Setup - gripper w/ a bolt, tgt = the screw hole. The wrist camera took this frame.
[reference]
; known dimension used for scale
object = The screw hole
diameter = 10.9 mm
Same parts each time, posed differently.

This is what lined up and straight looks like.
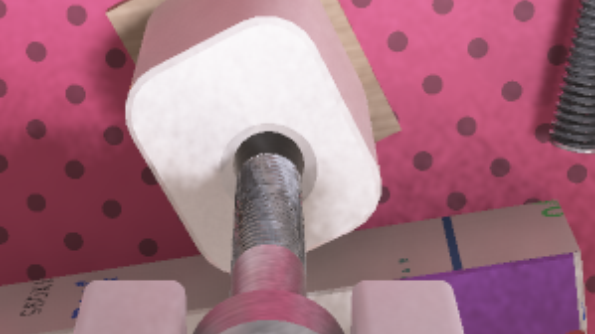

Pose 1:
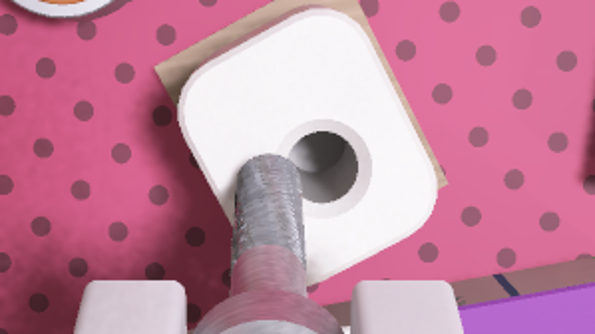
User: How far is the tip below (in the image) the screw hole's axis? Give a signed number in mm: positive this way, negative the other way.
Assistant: 2
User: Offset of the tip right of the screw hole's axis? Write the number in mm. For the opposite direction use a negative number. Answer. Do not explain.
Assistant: -8
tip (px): (268, 183)
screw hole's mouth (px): (322, 169)
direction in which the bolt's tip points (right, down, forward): [0.00, -0.50, 0.86]

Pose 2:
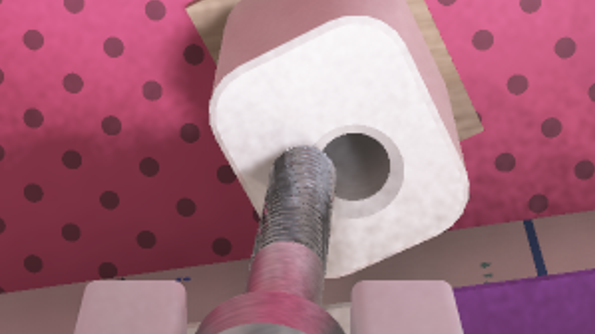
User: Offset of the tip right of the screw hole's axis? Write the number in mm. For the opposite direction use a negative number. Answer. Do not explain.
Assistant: -7
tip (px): (303, 175)
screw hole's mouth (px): (354, 172)
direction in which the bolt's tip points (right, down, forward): [0.09, -0.52, 0.85]
